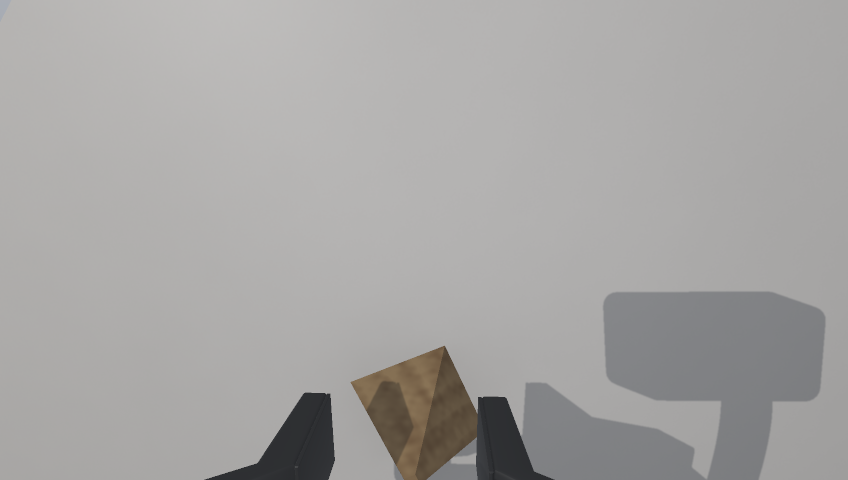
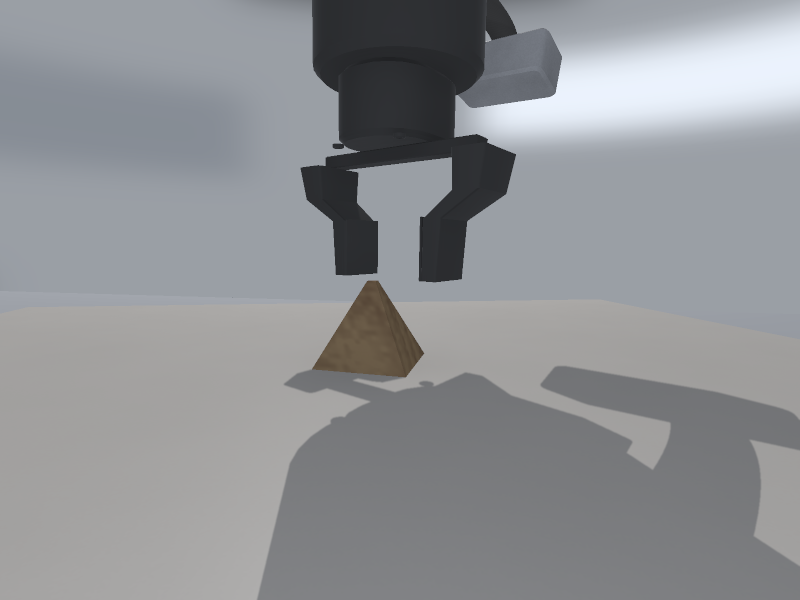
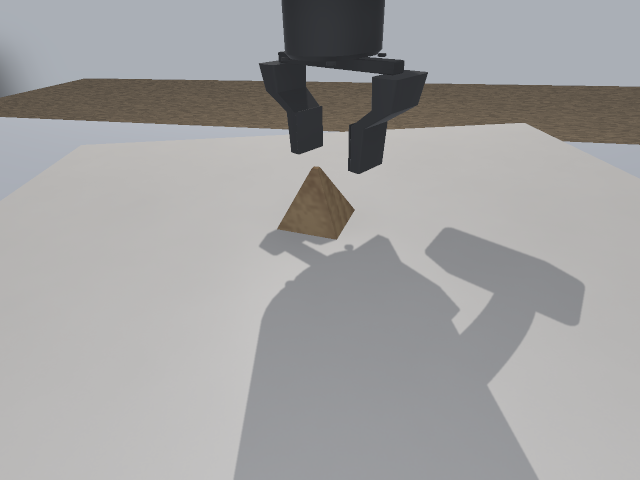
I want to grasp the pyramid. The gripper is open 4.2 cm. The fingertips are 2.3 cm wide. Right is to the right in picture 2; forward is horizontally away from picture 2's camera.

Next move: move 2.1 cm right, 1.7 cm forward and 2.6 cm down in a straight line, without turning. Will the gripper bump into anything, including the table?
No.
